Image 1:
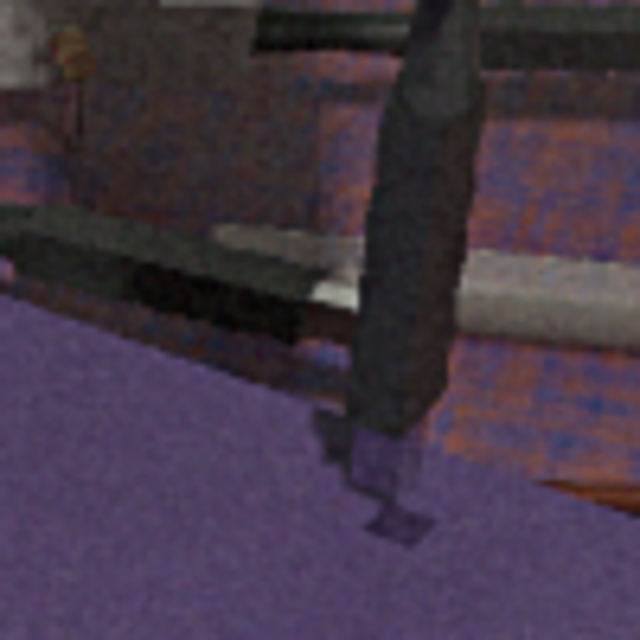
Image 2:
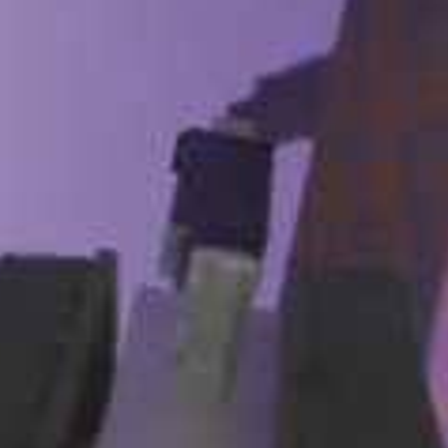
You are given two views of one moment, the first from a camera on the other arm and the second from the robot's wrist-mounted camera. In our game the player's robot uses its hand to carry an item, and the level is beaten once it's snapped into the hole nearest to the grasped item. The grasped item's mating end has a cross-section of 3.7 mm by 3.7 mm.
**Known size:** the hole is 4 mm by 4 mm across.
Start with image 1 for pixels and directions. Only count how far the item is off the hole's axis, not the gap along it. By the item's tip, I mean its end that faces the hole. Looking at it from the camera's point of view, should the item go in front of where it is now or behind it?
front

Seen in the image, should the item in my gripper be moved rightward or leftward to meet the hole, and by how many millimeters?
Rightward, 1.4 mm

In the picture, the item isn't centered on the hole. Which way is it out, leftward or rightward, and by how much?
Leftward, 1.4 mm

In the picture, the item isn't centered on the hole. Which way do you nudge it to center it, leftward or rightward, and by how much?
Rightward, 1.4 mm

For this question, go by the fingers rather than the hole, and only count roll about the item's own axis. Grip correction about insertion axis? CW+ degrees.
-10°
